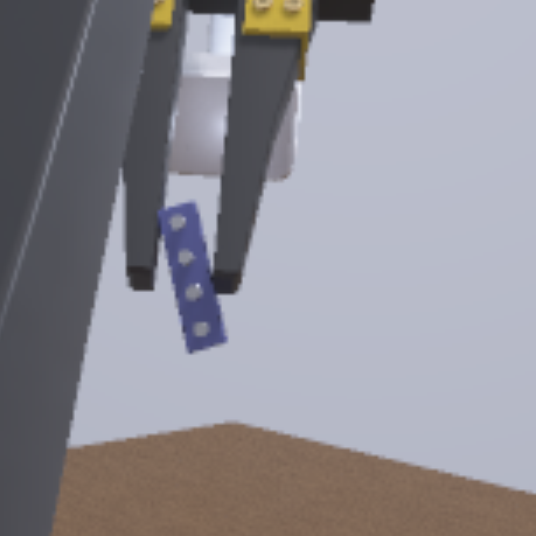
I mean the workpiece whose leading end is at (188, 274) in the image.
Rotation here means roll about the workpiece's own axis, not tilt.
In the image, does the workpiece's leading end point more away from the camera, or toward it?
toward
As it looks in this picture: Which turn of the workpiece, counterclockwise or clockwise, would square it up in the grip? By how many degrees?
clockwise, 17.7°
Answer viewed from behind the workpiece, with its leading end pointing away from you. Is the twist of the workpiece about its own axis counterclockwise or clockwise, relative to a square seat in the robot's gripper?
clockwise
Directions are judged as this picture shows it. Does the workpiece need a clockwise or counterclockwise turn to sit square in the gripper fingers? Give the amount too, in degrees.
clockwise, 17.7°
